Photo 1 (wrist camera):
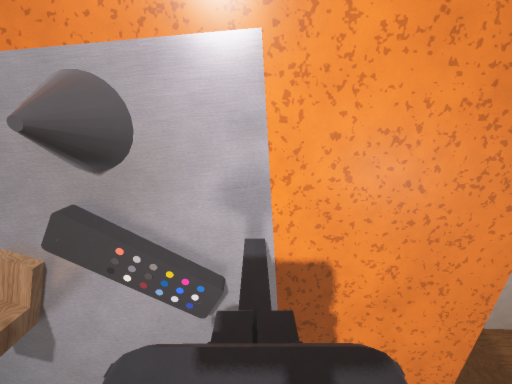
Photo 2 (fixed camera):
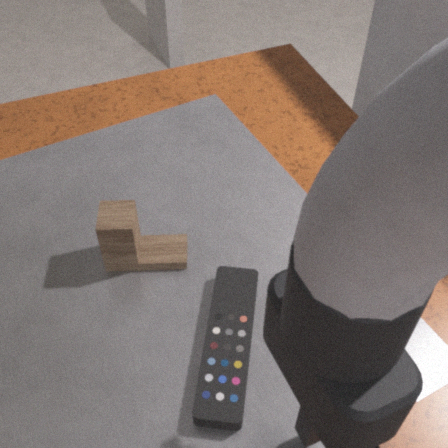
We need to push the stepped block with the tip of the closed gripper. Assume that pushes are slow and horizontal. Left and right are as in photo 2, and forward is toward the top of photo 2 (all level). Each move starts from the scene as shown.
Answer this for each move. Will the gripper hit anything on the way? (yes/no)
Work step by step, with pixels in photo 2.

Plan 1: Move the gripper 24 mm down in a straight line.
Path of the gripper's tip: [308, 433] to [305, 444]
Height above the table: 14 mm to -10 mm
After 15 mm, a finger hits the table at [298, 445].
Answer: yes

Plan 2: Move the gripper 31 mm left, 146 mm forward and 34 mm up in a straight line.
Path of the gripper's tip: [308, 433] to [264, 268]
Height above the table: 14 mm to 48 mm
Nothing is in the way.
Answer: no
